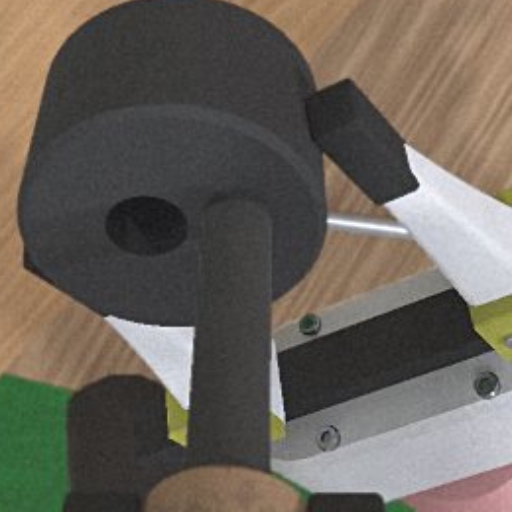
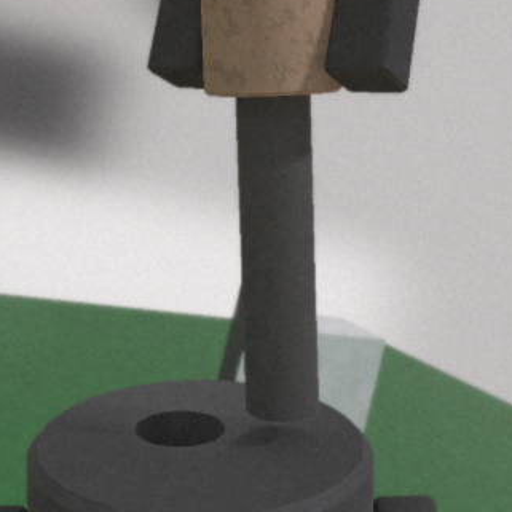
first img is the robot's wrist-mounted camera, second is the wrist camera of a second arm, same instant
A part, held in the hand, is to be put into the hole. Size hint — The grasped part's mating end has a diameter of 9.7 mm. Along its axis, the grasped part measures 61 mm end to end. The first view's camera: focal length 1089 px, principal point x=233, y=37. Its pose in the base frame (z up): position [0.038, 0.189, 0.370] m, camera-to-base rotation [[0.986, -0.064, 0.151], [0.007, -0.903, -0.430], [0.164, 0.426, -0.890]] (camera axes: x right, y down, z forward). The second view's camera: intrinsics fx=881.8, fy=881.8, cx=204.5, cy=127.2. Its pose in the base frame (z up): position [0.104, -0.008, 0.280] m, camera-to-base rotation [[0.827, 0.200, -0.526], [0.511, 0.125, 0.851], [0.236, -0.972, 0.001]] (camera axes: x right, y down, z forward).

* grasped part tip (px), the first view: x=236, y=223
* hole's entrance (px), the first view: x=146, y=226
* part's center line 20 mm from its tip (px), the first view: x=232, y=344
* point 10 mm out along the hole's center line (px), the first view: x=141, y=280
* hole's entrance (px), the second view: x=180, y=427
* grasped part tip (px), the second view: x=282, y=407
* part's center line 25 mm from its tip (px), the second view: x=276, y=219
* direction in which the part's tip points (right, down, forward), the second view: [0.04, 1.00, 0.08]
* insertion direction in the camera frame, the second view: [0.00, 1.00, 0.06]
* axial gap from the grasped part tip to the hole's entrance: 0.0038 m
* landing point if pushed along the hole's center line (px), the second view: x=282, y=435
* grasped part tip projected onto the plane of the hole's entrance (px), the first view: x=237, y=204
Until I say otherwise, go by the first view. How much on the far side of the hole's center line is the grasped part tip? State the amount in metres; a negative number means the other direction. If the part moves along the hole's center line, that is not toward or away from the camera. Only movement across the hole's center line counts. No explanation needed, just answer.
-0.0055
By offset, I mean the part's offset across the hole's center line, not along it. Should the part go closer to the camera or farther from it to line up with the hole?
Farther
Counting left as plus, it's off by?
-12.6 mm
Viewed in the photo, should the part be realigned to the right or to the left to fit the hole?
Left
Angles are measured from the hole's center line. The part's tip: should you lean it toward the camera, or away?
away
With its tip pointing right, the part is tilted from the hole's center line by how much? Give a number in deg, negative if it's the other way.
1
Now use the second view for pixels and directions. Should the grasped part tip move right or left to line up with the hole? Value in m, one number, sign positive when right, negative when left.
-0.0136
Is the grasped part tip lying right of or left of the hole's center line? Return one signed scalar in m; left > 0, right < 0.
-0.0136
